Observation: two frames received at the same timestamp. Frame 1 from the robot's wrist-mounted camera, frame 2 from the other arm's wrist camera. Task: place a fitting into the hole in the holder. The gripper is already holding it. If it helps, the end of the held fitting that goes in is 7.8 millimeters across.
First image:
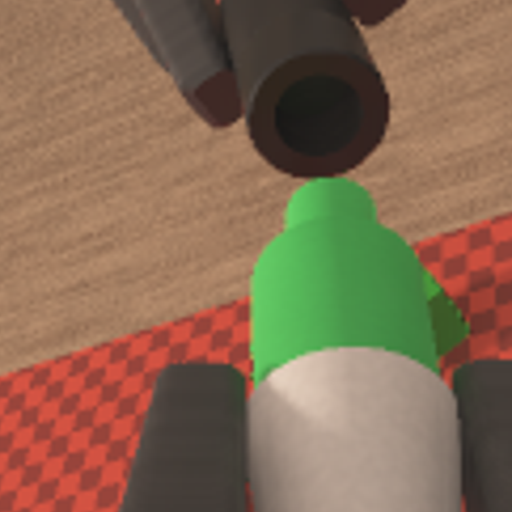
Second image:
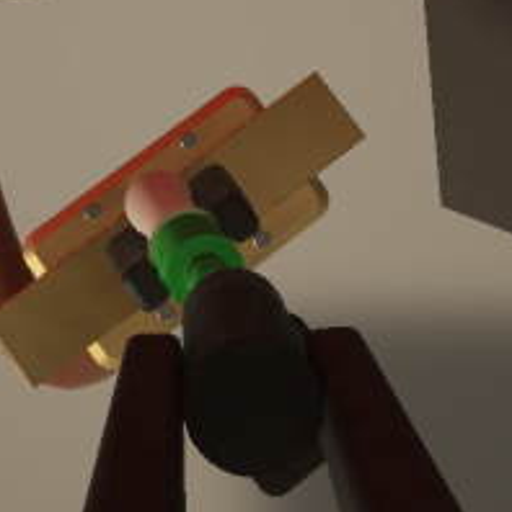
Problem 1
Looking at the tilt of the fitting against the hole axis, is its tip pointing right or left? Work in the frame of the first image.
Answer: Right

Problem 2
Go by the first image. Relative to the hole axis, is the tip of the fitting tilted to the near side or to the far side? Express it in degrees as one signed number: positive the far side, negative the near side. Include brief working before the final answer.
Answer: Tip at x=331, y=211
20 mm back along its center line: x=346, y=383
If it were straight, that would be at x=373, y=346
The difference has a component of 29.4 px to the far side
At about 11.55 px/mm, that's 29.4 / 11.55 = 2.5 mm
Its back end leans asin(2.5 / 20) = 7° that way, so its tip points to the near side
Final answer: -7

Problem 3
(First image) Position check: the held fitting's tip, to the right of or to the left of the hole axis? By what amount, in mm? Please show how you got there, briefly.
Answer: Tip at x=331, y=211, hole at x=318, y=115
Gap along the axis ≈ 18.9 mm
Pushed straight in, it lands at x=301, y=117
Its miss has a component of 16.8 px left
Scale that way ≈ 10.09 px/mm
Offset = 16.8 / 10.09 = 1.7 mm
Final answer: 1.7 mm left
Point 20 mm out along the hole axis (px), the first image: x=353, y=216
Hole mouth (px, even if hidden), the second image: x=233, y=318
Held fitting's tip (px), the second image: x=217, y=291
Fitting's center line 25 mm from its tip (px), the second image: x=189, y=248
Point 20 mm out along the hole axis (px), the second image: x=226, y=283
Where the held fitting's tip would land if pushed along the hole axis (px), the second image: x=223, y=326

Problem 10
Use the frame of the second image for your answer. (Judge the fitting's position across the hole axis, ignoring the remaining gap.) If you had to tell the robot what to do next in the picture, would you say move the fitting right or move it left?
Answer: I'd say move it right.

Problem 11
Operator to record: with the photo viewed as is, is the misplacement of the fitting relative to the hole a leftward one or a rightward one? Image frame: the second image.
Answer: Leftward
